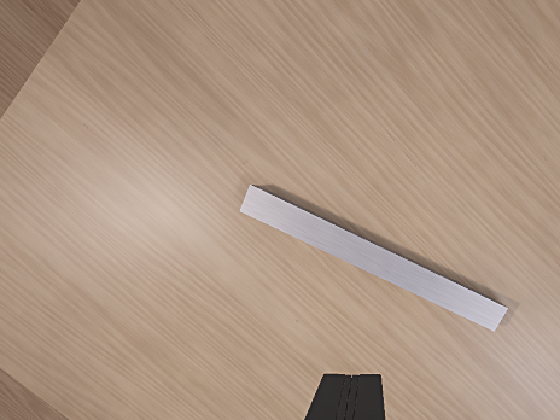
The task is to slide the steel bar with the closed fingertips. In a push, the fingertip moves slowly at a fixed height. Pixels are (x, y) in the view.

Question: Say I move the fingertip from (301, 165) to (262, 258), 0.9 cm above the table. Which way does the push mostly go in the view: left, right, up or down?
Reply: down

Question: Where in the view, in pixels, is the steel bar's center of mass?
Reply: (377, 259)

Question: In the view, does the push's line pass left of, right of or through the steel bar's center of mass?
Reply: Left of it

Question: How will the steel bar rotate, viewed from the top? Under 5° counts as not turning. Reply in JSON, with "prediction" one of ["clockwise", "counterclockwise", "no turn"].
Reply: {"prediction": "counterclockwise"}
